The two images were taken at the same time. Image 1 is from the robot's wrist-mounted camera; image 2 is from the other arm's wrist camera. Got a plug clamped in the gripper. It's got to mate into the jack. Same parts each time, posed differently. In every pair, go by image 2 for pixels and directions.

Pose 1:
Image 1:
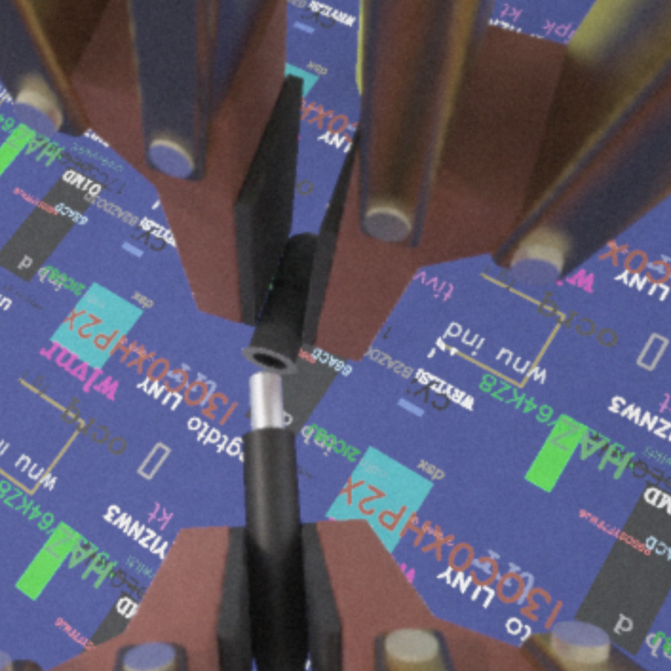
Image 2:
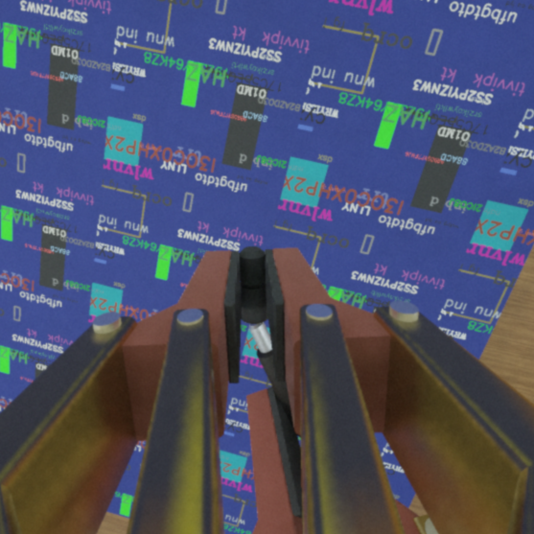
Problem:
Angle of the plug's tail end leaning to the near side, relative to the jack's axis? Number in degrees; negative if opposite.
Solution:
4.2
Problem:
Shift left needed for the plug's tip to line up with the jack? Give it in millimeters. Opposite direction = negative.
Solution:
0
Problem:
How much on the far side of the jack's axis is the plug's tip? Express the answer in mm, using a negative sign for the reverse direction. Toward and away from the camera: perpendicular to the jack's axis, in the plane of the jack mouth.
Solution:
0
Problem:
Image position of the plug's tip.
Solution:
(255, 322)
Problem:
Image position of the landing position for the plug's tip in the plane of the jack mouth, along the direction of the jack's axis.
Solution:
(254, 315)

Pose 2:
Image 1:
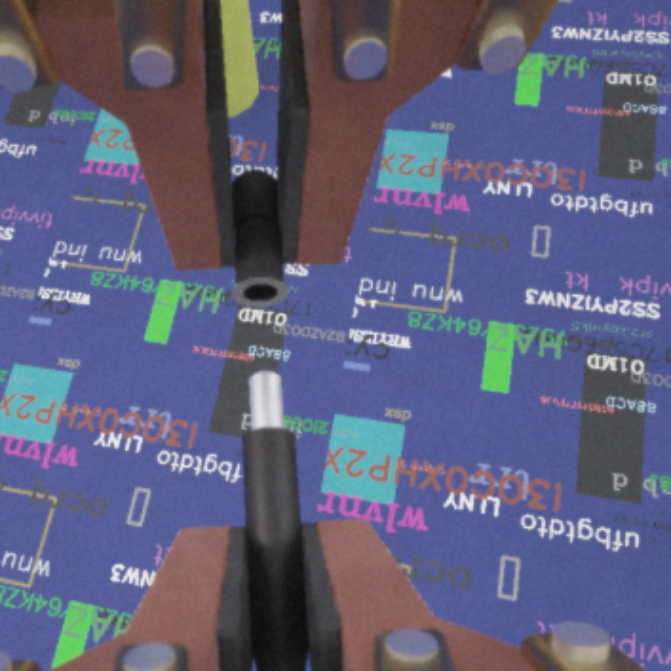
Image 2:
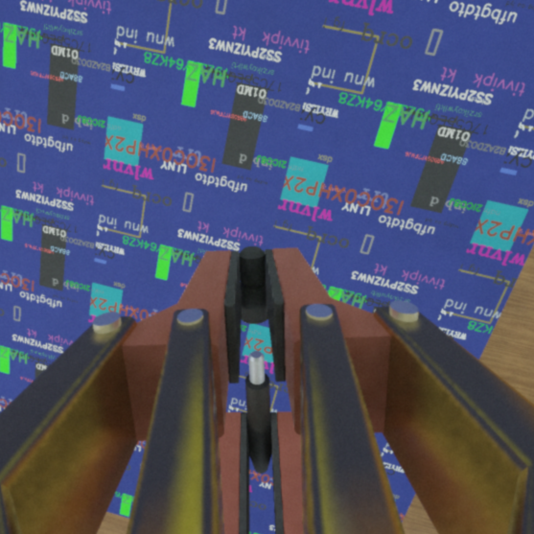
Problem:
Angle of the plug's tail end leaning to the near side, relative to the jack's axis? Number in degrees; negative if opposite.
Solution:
0.0
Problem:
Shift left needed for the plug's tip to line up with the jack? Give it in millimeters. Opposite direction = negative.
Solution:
0
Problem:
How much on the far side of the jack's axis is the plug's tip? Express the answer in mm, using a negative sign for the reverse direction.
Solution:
0
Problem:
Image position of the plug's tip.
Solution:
(256, 354)
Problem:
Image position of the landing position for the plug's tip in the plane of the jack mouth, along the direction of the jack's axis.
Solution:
(254, 315)
